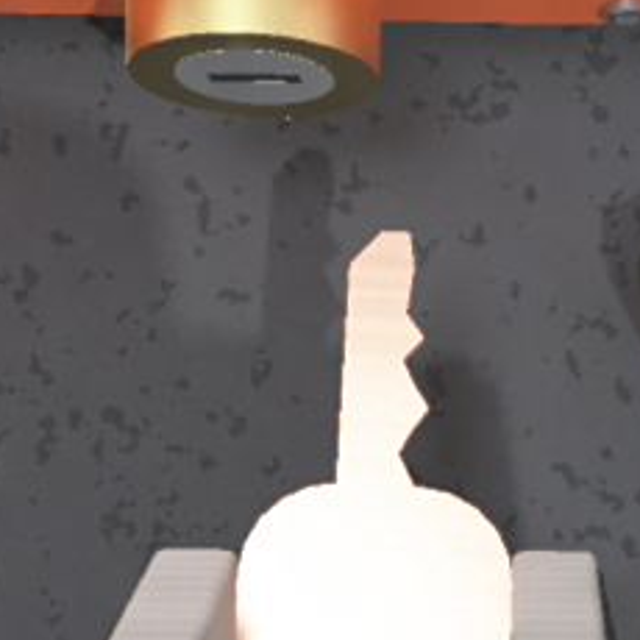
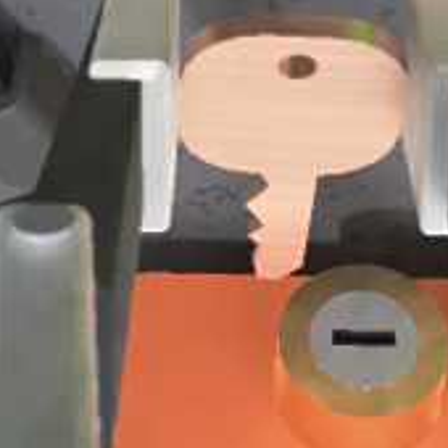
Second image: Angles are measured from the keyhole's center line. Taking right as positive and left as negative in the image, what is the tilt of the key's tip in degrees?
-3°

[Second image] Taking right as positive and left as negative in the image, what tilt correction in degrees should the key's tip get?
3°

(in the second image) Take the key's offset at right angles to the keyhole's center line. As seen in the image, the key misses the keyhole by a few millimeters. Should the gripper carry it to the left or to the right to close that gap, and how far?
To the right, 12.3 mm

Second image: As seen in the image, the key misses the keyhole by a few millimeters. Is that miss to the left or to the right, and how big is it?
To the left, 12.3 mm

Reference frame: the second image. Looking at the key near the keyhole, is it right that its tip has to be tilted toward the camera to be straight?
Yes

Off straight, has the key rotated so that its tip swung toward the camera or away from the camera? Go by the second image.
Away from the camera

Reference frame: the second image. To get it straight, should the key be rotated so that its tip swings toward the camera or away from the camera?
Toward the camera
